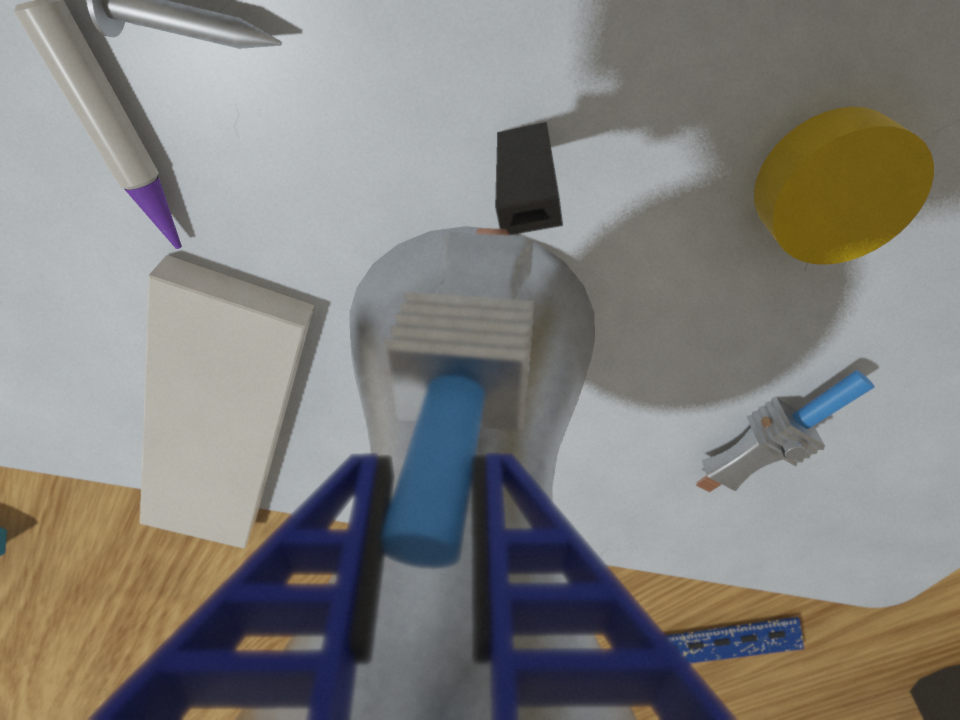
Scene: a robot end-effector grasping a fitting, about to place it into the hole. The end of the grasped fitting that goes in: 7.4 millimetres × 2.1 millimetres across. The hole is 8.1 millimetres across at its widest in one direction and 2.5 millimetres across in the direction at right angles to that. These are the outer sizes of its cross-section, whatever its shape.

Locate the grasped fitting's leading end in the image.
(492, 233)
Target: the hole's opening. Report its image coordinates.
(529, 217)
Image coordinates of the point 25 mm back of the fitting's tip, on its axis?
(474, 309)
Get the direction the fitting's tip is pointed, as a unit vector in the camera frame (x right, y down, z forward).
[0.14, -0.65, 0.74]
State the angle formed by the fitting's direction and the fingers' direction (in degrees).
8.3°
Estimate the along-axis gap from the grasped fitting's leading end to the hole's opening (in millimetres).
3.8 mm
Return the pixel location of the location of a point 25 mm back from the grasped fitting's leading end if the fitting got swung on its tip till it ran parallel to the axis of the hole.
(489, 308)
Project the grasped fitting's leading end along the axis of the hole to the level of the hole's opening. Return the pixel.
(492, 223)
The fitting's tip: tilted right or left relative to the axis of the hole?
Right
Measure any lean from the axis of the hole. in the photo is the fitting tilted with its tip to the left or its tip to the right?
right
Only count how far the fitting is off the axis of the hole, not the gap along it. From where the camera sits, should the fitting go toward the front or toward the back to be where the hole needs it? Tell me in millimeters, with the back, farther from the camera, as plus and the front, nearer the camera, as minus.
-1.1 mm
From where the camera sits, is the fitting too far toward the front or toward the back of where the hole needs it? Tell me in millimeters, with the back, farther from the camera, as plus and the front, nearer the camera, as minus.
+1.1 mm
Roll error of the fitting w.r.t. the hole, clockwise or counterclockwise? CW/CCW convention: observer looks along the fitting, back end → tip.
Clockwise
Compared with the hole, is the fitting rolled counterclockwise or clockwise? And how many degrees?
Clockwise, 12.0°
